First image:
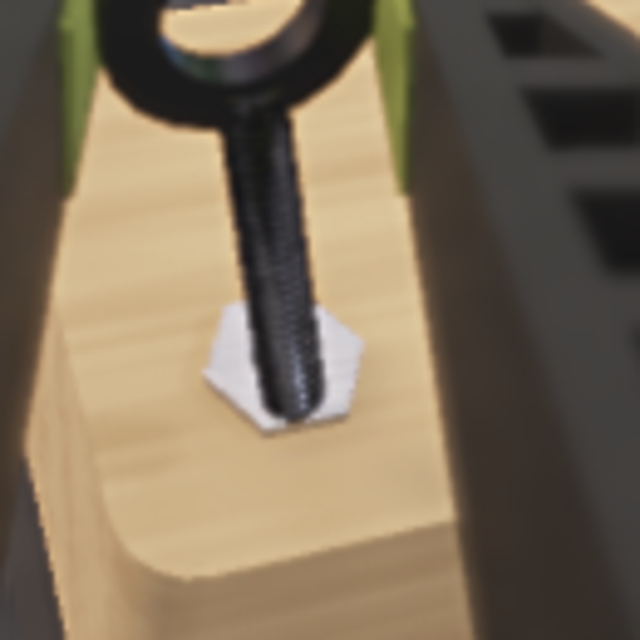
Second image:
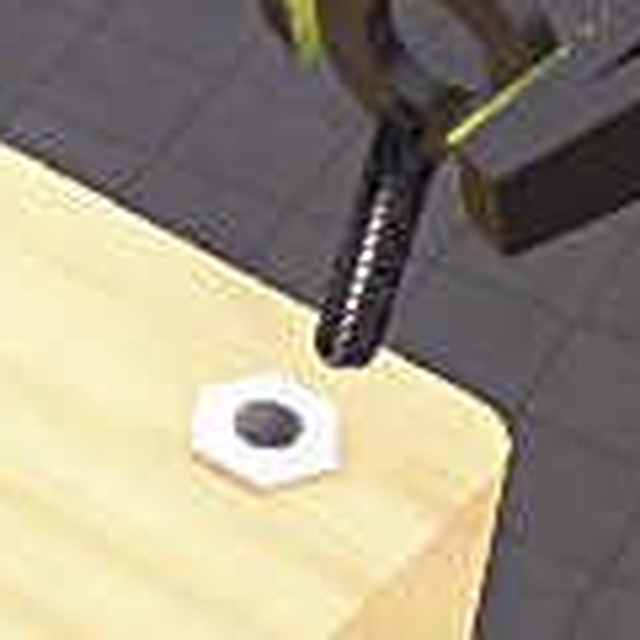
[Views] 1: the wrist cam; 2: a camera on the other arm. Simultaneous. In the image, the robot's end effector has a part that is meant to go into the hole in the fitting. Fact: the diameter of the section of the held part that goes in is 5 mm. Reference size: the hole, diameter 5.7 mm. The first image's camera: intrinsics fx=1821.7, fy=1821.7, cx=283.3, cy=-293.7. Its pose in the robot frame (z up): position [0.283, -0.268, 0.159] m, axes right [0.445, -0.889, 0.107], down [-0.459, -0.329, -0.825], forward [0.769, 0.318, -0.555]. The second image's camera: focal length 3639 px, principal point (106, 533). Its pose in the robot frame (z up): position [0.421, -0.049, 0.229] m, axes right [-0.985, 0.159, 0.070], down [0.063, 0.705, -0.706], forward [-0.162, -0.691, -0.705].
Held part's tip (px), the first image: (293, 395)
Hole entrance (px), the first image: (285, 353)
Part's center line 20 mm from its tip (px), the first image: (263, 182)
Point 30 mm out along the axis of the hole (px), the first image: (335, 63)
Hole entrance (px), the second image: (267, 424)
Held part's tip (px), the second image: (345, 346)
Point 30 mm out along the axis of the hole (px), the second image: (311, 106)
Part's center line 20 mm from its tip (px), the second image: (396, 180)
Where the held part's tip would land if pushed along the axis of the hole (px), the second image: (338, 391)
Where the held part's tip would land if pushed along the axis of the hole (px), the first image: (286, 435)
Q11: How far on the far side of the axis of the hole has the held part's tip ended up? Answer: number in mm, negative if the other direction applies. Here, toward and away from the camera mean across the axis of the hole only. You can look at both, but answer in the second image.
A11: 4.7
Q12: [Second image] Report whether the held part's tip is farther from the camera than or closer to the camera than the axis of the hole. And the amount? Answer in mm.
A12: 4.7 mm farther
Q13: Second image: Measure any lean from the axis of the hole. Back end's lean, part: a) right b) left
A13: a
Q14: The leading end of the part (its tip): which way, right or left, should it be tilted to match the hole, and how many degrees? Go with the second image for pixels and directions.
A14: Right, 5°
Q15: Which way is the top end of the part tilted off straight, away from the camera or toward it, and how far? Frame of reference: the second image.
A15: Toward the camera, 12 degrees
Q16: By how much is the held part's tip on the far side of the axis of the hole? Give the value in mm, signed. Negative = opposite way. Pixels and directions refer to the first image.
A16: -6.7
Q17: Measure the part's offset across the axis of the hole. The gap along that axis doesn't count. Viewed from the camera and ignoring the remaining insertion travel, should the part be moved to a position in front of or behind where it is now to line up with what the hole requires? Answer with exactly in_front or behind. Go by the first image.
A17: behind
